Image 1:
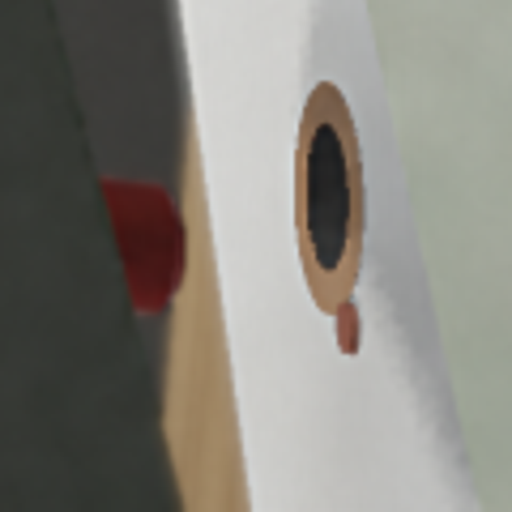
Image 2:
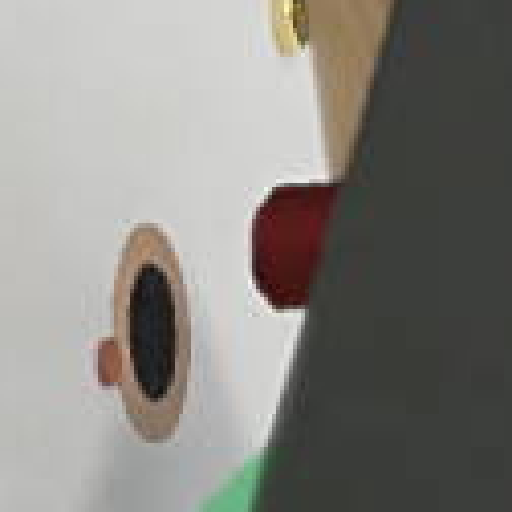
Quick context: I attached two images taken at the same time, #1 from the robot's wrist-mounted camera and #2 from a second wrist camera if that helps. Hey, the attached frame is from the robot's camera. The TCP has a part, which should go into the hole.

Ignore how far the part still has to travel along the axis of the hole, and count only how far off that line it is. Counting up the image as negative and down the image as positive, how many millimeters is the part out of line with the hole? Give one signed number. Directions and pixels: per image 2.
-3 mm
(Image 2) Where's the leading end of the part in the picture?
(262, 248)
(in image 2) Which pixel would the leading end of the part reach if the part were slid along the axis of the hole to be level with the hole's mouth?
(133, 270)
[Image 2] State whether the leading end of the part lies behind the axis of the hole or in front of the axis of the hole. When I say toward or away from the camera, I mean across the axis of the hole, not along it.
In front
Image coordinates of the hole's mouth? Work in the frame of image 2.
(152, 331)
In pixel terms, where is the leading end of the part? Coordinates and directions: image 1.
(174, 250)
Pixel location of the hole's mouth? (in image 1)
(327, 196)
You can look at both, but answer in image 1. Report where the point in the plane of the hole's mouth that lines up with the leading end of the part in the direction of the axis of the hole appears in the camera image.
(315, 261)
